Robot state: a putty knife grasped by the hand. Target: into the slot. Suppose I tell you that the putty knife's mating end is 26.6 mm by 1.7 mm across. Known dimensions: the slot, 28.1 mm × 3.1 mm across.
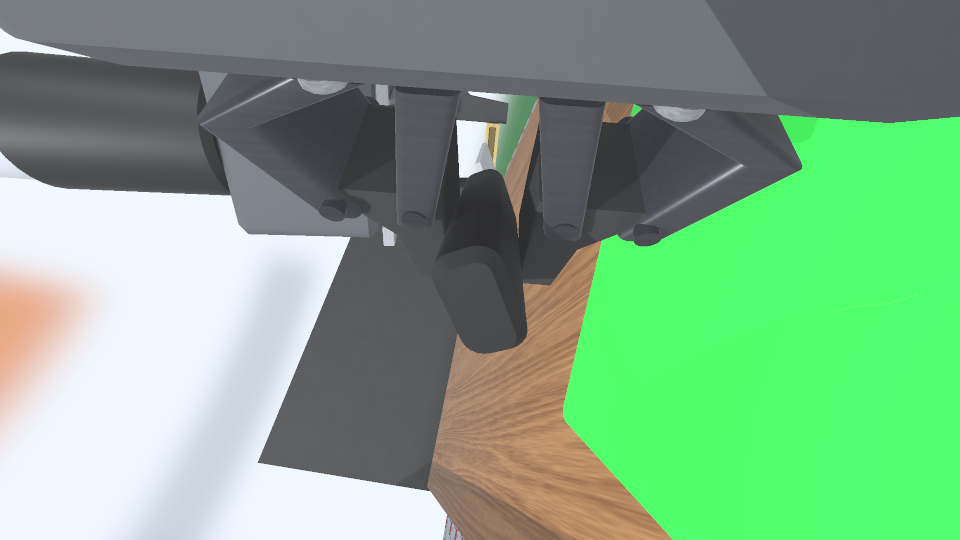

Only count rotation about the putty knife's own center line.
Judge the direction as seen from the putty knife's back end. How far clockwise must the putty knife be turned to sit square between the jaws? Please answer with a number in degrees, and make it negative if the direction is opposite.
23
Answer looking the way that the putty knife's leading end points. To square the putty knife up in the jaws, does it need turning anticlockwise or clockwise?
clockwise
